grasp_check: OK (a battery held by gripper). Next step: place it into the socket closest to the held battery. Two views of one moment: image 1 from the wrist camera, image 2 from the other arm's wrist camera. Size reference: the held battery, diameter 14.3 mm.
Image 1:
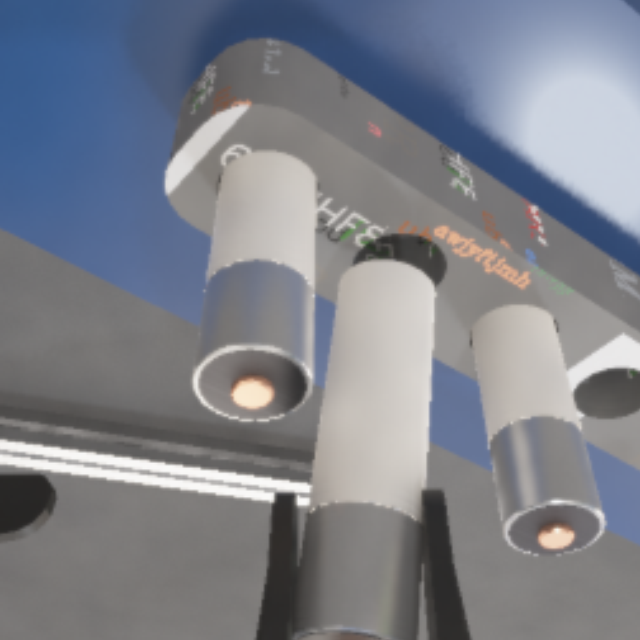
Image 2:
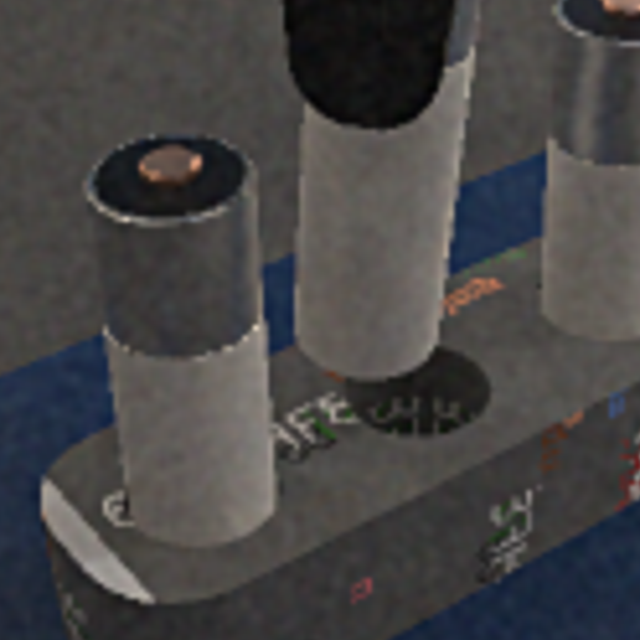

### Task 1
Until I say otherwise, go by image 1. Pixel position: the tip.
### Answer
x=387, y=288
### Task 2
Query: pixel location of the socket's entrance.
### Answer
x=399, y=268
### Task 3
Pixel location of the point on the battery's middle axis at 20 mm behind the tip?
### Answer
x=375, y=408
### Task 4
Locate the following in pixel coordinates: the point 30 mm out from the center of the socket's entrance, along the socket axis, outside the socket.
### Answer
x=413, y=429
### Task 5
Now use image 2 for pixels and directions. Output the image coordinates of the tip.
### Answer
x=365, y=329
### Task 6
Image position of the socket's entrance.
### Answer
x=417, y=389
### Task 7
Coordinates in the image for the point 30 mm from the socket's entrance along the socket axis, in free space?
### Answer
x=417, y=134
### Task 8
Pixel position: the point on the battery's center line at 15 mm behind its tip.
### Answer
x=375, y=215
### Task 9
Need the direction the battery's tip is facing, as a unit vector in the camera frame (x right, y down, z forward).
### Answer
[-0.11, 0.70, 0.70]
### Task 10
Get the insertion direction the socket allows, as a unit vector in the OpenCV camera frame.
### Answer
[-0.03, 0.80, 0.60]
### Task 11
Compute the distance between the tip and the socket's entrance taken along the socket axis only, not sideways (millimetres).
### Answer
9
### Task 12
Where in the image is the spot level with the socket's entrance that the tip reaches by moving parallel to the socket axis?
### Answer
x=367, y=398
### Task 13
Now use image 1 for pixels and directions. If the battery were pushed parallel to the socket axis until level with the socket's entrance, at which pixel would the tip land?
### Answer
x=384, y=247
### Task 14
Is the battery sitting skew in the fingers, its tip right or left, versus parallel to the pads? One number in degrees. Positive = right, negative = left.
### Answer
7
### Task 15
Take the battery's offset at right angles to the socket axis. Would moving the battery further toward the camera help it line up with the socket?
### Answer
No
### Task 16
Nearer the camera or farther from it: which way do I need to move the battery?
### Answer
Farther from it.
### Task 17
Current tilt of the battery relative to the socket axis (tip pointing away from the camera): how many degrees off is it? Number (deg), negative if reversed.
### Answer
-6
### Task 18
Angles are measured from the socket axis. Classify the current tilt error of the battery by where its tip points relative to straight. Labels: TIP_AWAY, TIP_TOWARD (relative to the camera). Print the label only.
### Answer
TIP_TOWARD
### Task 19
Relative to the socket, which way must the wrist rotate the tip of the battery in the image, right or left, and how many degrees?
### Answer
Left, 8 degrees
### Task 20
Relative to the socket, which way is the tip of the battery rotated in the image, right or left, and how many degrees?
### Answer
Right, 8 degrees
